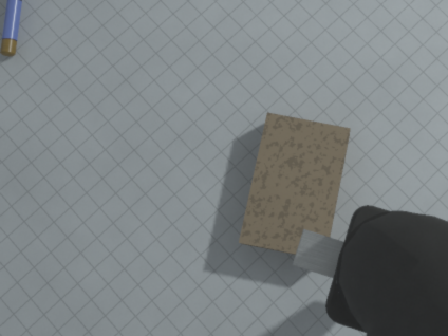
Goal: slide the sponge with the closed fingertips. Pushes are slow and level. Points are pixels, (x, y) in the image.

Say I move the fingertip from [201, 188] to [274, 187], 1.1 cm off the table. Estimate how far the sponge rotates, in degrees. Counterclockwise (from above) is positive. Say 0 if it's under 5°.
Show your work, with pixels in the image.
In the image, it goes mostly right.
The center of mass is at [296, 186].
The push's line passes through the center of mass.
Pushing right, through the center of mass, slides it with almost no turn.
Answer: 0
